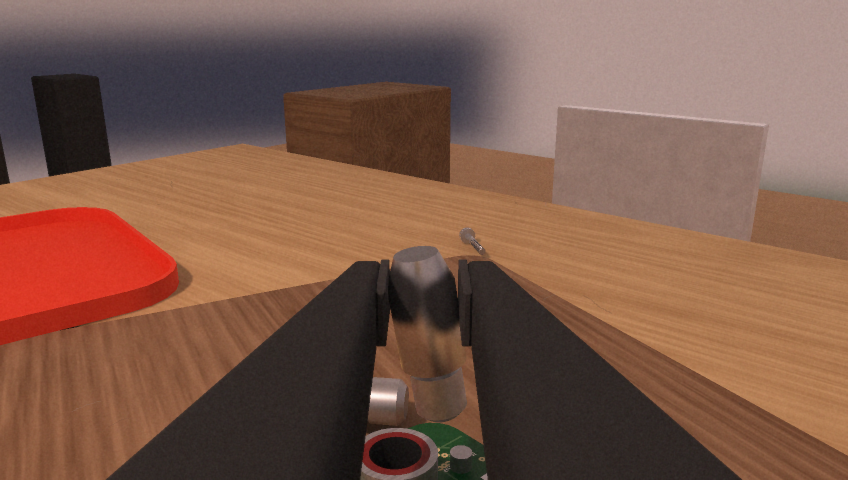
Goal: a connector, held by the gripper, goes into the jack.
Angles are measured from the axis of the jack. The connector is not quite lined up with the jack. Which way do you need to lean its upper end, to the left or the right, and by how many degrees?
To the right, 8.9°

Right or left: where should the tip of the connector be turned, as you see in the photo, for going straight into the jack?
left
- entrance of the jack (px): (395, 452)
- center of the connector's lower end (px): (442, 411)
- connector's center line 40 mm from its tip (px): (416, 257)
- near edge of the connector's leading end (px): (443, 422)
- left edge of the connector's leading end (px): (424, 414)
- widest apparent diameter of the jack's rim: 53 px
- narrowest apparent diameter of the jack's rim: 33 px
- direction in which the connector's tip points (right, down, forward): [0.15, 0.94, 0.31]
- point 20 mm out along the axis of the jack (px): (394, 380)
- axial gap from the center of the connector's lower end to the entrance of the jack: 11 mm
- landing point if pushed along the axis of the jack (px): (442, 451)
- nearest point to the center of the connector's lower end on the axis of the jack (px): (394, 413)
